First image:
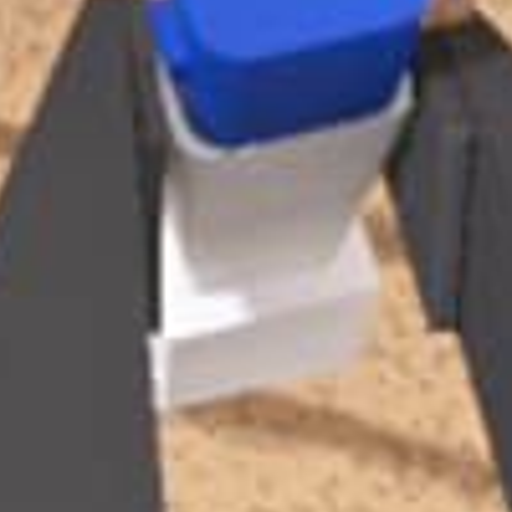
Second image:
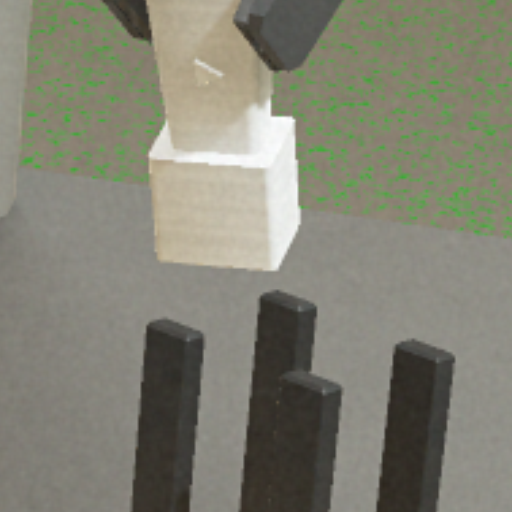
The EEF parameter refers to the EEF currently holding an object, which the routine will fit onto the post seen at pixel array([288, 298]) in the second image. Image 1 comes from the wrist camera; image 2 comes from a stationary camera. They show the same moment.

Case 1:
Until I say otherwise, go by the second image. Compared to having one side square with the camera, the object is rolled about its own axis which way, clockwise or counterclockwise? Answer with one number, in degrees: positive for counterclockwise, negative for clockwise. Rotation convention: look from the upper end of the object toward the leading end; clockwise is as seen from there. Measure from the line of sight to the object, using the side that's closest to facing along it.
-18

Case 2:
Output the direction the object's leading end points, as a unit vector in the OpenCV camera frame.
[0.13, 0.79, 0.60]

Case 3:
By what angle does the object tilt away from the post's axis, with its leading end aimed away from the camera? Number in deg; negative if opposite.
16

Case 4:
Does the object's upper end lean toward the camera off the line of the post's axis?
yes

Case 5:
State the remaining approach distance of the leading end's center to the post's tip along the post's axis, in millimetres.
5.7 mm

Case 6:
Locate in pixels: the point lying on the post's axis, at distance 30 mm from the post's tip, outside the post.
[309, 88]

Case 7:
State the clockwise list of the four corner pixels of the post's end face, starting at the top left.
[263, 293], [277, 289], [314, 302], [300, 306]

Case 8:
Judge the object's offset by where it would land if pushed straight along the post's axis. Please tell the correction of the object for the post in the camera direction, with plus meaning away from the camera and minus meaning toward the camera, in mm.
-5.4 mm

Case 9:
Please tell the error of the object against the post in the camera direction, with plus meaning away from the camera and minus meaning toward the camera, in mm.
+5.4 mm

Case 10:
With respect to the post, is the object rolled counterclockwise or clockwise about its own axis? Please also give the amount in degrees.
counterclockwise, 28°

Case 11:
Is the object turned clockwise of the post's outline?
No.

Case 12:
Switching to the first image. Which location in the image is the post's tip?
[108, 315]

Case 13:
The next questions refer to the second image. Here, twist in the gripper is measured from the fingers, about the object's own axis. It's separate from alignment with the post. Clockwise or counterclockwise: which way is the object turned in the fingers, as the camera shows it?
counterclockwise

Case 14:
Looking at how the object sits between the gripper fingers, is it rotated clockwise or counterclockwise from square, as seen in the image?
Counterclockwise

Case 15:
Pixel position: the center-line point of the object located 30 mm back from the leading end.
[215, 54]

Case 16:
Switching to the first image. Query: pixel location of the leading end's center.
[234, 315]

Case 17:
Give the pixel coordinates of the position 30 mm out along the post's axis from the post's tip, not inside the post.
[118, 284]

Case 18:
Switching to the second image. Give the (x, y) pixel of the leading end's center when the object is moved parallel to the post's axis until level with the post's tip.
[225, 280]

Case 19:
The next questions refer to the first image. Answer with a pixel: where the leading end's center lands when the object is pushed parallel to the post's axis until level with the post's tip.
[229, 320]

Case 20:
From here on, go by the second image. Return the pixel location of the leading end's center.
[228, 242]

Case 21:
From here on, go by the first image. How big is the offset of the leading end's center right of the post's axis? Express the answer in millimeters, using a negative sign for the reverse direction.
10.6

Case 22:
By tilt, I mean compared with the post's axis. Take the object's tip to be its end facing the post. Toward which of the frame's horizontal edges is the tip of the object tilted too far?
Toward the bottom edge
